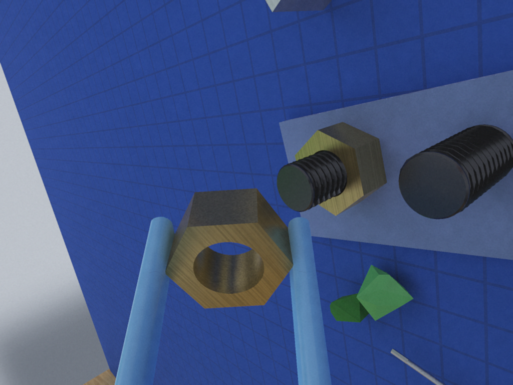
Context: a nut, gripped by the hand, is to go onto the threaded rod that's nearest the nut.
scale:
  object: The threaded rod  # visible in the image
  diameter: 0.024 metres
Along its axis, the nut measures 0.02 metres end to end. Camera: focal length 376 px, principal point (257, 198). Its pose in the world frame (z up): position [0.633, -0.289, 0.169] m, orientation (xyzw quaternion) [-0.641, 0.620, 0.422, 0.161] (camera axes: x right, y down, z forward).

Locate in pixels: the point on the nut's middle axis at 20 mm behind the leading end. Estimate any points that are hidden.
(228, 268)
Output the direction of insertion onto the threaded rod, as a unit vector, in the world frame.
[0.00, 0.00, -1.00]
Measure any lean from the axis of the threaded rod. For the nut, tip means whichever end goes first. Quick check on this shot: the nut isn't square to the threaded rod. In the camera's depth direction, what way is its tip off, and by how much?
Away from the camera, 39°
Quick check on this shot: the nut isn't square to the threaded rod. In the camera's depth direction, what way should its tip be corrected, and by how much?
Toward the camera, 39°
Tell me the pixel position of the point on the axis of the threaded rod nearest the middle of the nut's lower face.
(221, 220)
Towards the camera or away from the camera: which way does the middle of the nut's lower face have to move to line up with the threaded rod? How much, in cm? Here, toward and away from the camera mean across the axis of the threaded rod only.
Away, 0.32 cm
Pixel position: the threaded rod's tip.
(293, 188)
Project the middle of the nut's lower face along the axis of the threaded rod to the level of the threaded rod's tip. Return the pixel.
(302, 197)
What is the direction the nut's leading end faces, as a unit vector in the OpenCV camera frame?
[-0.02, -0.56, 0.83]
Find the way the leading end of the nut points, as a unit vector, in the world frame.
[0.24, 0.72, -0.65]
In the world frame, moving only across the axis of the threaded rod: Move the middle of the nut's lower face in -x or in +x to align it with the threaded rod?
+x
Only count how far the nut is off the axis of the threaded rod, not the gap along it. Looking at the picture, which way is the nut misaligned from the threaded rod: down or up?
Down
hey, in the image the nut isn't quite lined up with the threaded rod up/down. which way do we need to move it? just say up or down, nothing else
up
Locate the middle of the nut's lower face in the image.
(231, 231)
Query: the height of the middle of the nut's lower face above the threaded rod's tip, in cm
4.13 cm
